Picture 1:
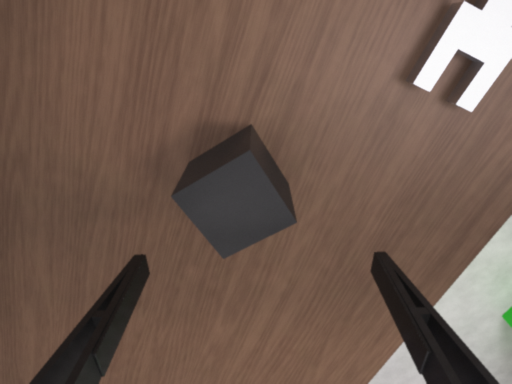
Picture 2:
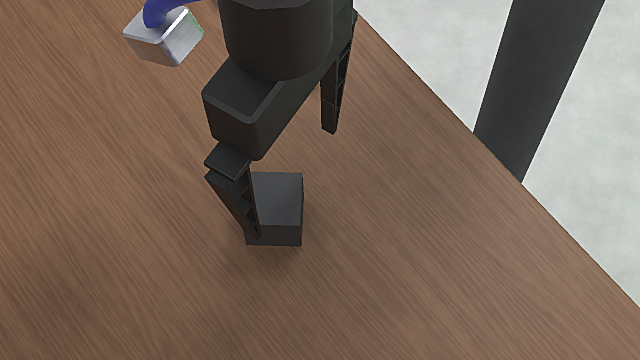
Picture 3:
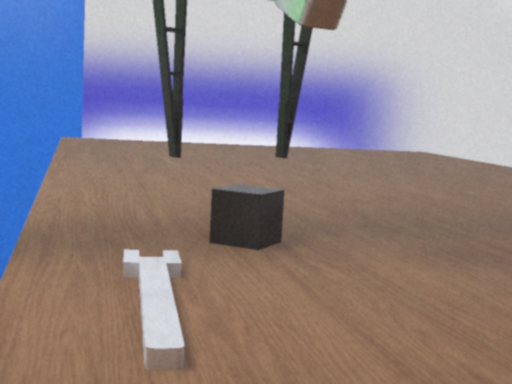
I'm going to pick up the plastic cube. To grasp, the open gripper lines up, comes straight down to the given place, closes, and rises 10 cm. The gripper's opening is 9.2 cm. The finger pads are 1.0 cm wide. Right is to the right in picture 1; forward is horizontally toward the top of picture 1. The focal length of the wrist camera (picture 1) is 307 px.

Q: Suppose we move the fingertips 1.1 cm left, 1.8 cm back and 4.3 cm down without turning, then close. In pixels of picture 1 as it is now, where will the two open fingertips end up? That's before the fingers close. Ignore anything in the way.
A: (158, 237) and (321, 235)

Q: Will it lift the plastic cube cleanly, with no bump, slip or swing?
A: No

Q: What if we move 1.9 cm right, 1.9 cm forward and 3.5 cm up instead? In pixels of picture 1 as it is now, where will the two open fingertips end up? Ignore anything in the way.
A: (166, 293) and (492, 290)

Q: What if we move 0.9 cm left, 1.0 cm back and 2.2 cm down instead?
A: (148, 250) and (335, 248)

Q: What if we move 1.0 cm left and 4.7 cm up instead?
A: (58, 378) and (394, 376)

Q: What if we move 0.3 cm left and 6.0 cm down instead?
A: (174, 195) and (331, 193)

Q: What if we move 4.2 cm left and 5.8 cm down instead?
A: (108, 197) and (266, 195)
